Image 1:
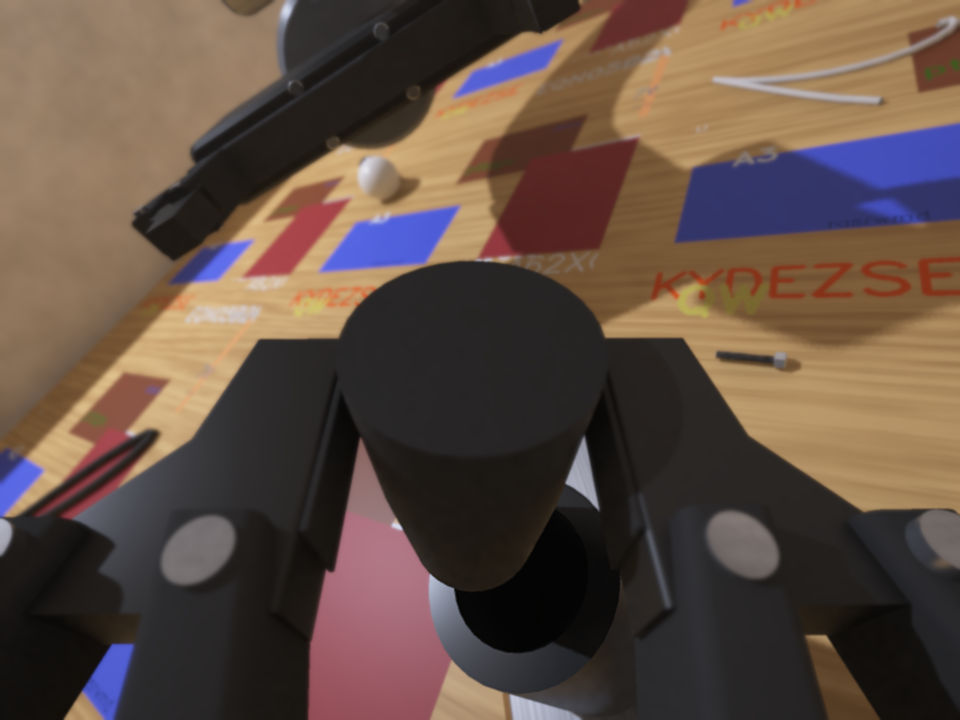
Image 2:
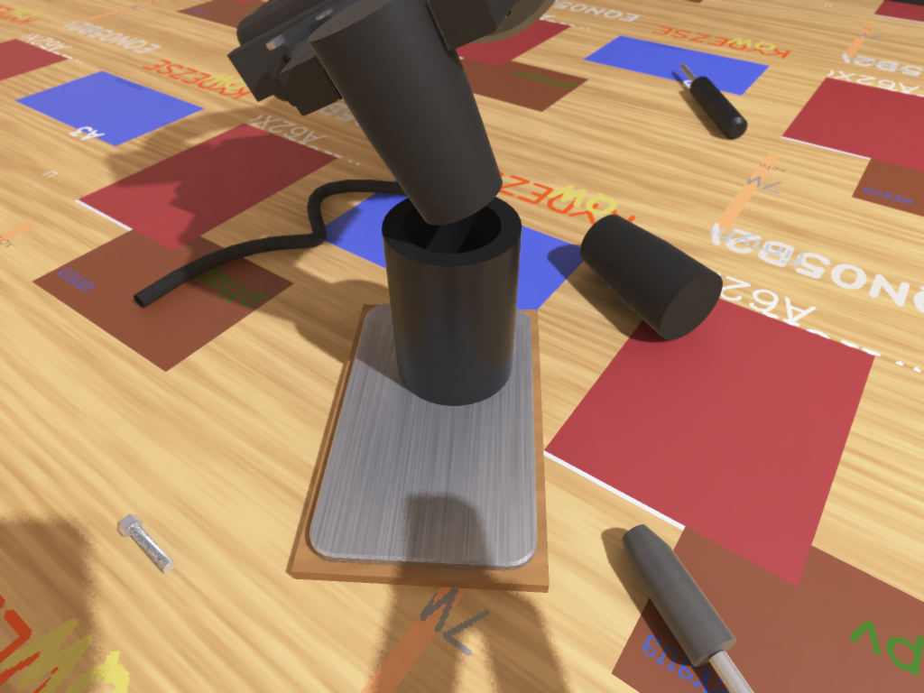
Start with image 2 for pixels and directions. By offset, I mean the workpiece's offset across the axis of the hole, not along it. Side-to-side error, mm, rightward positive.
2.7 mm
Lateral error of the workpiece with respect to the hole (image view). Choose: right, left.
Right
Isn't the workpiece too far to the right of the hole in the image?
Yes
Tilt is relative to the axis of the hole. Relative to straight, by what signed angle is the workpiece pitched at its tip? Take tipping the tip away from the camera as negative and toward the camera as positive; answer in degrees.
+5°
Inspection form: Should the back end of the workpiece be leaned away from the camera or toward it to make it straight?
The back end should be leaned 5° toward the camera.
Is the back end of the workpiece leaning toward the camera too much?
No
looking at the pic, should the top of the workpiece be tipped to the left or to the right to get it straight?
right
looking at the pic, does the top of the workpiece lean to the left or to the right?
left
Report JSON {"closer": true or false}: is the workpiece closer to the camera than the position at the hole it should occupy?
{"closer": true}
